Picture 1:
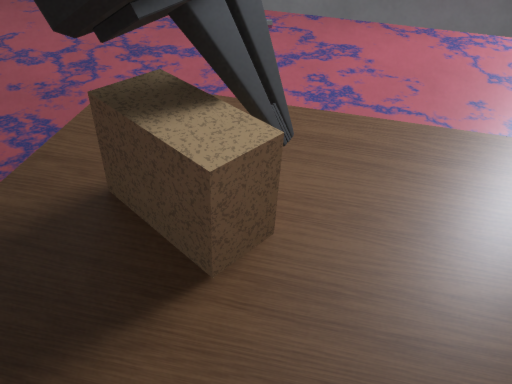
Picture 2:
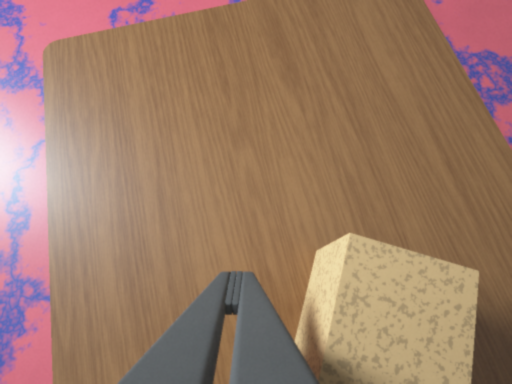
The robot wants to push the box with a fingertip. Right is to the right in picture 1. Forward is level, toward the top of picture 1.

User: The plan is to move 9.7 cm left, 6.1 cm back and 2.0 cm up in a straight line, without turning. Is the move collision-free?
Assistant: No
